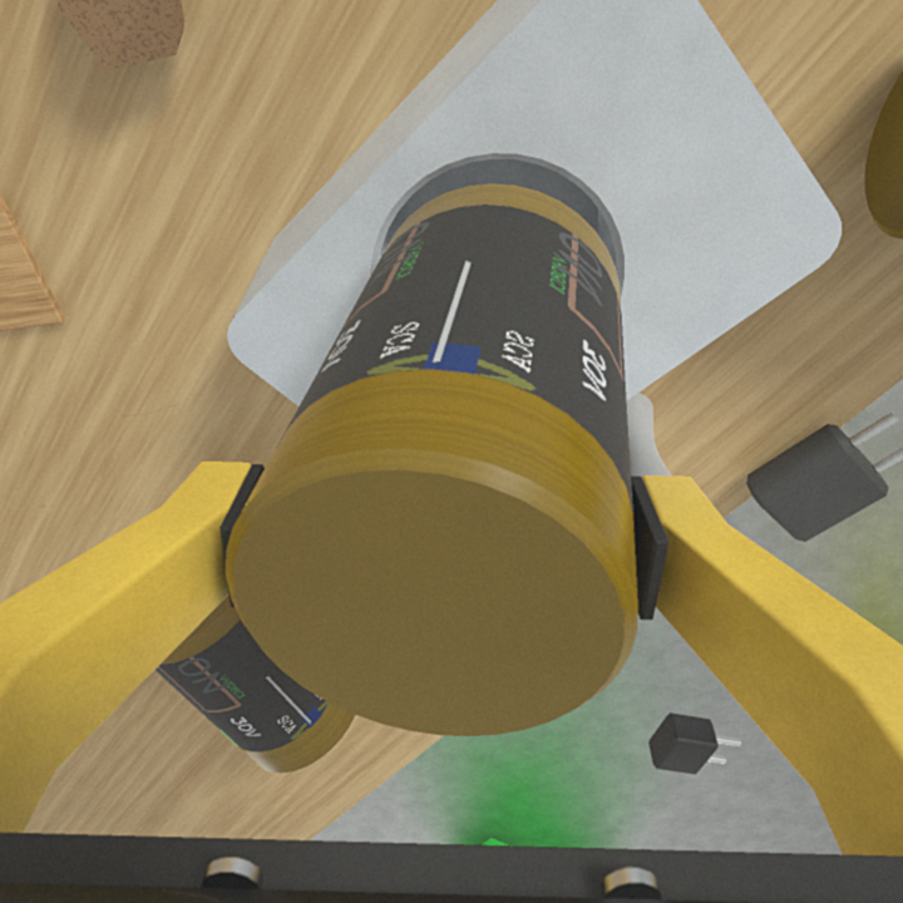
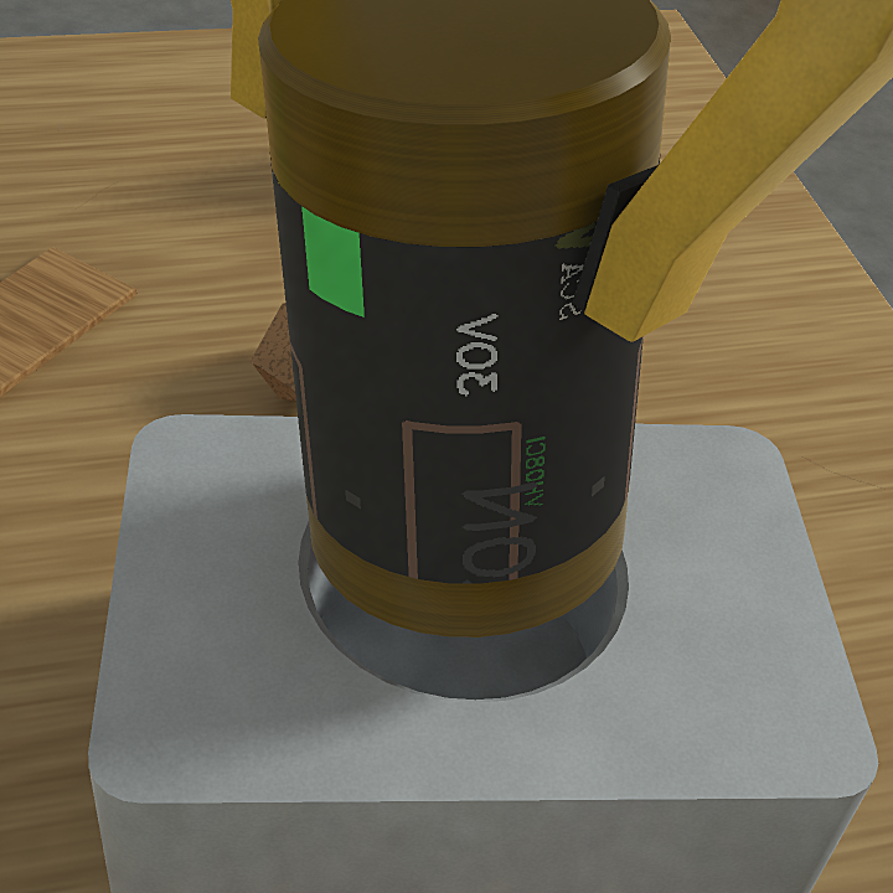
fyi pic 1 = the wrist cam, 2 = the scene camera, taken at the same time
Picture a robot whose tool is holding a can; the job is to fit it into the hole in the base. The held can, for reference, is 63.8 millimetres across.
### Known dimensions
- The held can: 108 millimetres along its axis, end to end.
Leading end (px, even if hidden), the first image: (496, 303)
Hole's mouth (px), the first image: (497, 283)
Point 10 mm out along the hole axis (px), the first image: (498, 299)
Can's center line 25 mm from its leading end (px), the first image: (485, 350)
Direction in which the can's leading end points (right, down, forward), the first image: [0.14, -0.61, 0.78]
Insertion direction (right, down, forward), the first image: [0.01, -0.62, 0.79]
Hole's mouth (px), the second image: (464, 563)
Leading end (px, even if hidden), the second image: (467, 527)
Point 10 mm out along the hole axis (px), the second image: (469, 532)
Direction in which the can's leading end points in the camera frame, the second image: [0.01, 0.77, 0.64]
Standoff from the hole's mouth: 11.3 mm
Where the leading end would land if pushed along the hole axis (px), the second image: (462, 563)
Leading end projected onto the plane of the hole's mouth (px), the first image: (495, 284)
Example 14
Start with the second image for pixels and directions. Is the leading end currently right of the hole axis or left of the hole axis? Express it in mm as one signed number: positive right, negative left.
-0.6
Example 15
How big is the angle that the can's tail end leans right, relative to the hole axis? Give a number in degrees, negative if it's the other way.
-6
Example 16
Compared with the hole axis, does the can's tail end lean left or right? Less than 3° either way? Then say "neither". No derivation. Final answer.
Left
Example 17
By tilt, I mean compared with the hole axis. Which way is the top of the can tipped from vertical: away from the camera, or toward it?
away
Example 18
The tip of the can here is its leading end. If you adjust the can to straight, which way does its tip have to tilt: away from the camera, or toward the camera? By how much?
Away from the camera, 4 degrees
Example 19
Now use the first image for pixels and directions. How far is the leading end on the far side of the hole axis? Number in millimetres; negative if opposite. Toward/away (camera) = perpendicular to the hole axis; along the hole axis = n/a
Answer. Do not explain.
0.3
